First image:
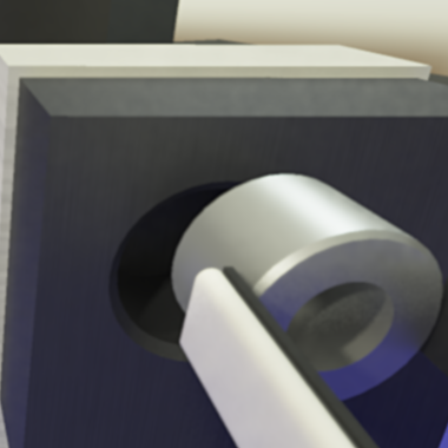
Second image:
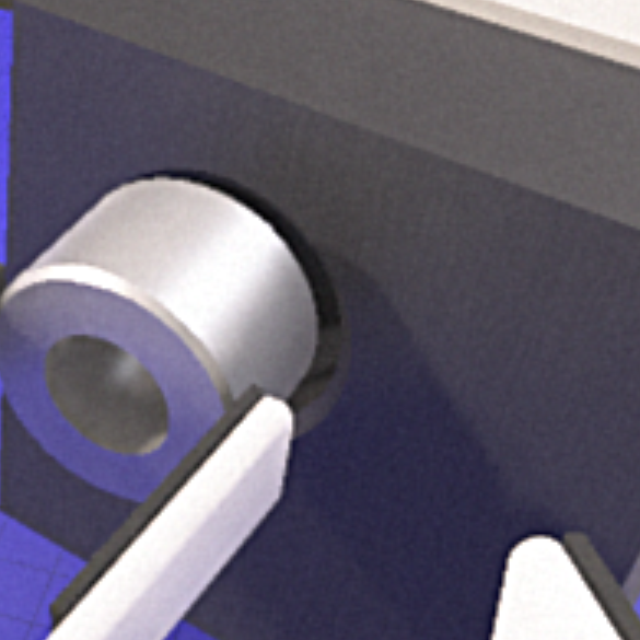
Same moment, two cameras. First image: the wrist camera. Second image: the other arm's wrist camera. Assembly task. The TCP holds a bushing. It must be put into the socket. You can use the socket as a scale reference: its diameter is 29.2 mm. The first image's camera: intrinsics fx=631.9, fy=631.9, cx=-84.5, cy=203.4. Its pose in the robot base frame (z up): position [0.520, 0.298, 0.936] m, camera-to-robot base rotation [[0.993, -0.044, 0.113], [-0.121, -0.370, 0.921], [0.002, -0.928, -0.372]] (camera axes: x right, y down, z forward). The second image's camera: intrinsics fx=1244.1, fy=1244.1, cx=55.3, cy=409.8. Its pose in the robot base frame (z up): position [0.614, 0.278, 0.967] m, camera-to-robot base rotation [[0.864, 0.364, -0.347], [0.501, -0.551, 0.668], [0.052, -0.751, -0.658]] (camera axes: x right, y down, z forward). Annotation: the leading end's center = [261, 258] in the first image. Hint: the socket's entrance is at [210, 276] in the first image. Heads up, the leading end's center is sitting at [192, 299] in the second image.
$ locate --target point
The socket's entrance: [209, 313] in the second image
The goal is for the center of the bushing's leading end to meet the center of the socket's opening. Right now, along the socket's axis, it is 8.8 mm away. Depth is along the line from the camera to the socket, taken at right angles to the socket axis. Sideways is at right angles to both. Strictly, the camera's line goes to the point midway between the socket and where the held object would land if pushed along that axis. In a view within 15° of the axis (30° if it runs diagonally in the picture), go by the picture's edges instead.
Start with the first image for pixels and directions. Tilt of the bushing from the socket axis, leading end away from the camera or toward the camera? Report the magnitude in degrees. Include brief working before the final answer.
Leading end at [261, 258]
10 mm back along its center line: [304, 297]
If it were straight, that would be at [300, 293]
The difference has a component of 6.3 px away from the camera
At about 6.36 px/mm, that's 6.3 / 6.36 = 1.0 mm
Its tail end leans asin(1.0 / 10) = 6° that way, so its leading end points toward the camera
Answer: toward, 6 degrees
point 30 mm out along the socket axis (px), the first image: [320, 398]
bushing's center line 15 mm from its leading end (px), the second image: [114, 386]
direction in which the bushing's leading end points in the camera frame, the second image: [0.54, -0.58, 0.61]
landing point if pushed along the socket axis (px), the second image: [238, 261]
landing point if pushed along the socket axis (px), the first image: [233, 233]
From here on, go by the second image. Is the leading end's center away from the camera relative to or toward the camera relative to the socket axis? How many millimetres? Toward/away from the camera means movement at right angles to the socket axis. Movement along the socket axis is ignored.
toward, 7.7 mm
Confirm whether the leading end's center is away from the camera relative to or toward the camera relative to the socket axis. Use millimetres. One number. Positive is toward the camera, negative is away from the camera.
7.7
